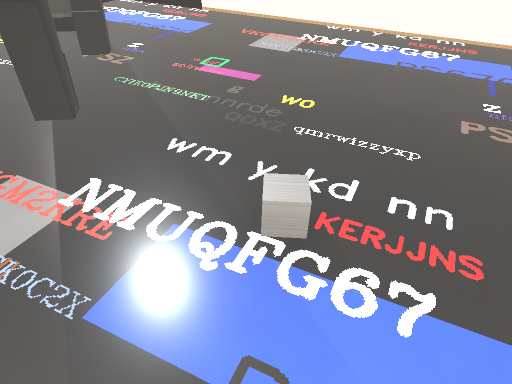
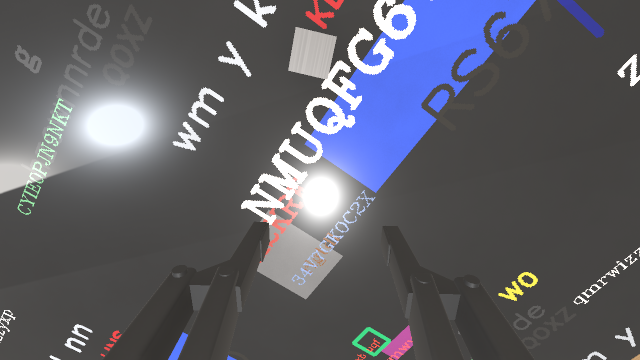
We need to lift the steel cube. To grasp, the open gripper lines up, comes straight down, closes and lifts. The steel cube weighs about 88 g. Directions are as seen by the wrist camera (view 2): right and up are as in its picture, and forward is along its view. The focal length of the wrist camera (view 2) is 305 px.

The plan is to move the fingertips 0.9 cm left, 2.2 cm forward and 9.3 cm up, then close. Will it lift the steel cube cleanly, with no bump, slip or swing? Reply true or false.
false

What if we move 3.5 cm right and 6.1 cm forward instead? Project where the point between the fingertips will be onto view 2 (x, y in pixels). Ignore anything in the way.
(377, 217)

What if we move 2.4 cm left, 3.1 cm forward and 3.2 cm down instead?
(280, 283)

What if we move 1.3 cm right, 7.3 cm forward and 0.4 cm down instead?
(342, 221)

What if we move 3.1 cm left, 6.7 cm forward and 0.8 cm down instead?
(277, 227)
